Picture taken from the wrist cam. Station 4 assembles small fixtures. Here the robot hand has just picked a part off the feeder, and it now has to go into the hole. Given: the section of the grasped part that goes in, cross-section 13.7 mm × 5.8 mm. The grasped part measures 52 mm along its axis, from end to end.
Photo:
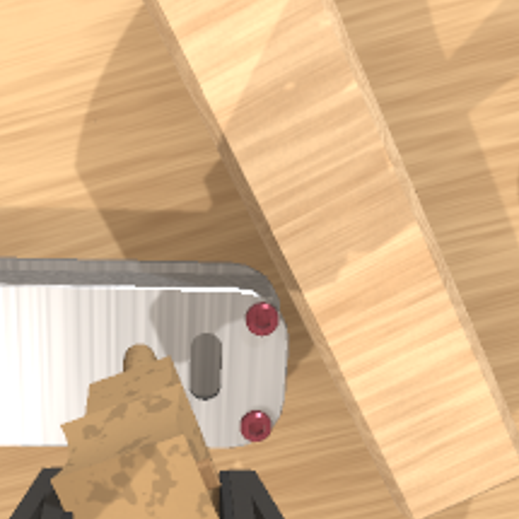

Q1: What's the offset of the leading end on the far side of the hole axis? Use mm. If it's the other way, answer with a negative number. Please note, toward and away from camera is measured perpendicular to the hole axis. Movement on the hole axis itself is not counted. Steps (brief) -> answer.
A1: Leading end at x=147, y=376, hole at x=205, y=367
Gap along the axis ≈ 8.7 mm
Pushed straight in, it lands at x=147, y=358
Its miss has a component of 11.9 px closer to the camera
Scale that way ≈ 4.84 px/mm
Offset = 11.9 / 4.84 = 2.5 mm
=> -2.5

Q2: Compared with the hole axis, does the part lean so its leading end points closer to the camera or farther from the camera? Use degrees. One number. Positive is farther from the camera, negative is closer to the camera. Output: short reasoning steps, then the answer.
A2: If it were straight, the part would be seen about 23° from end-on
It's seen about 23° from end-on
Its back end leans 23 - 23 = 0°
=> 0

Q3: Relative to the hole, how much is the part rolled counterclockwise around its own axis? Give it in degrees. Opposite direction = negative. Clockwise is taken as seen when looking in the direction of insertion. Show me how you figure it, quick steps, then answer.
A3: Across its leading end, its midline runs from x=133, y=381 to x=161, y=371
Matched to the hole, that would run from x=132, y=376 to x=162, y=376
So it's rolled about 22° counterclockwise
=> +22

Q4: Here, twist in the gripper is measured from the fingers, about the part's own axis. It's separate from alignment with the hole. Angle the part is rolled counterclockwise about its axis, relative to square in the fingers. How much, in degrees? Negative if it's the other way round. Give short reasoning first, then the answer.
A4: Across its leading end, its midline runs from x=133, y=381 to x=161, y=371
Square in the fingers, that would run from x=132, y=376 to x=162, y=376
So it's rolled about 22° counterclockwise
=> +22

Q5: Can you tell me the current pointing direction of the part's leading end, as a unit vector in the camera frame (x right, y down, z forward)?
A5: [-0.04, -0.43, 0.90]

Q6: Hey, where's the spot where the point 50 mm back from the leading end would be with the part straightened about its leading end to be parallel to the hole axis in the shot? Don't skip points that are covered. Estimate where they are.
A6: x=146, y=515

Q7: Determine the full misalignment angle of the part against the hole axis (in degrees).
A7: 1 degree
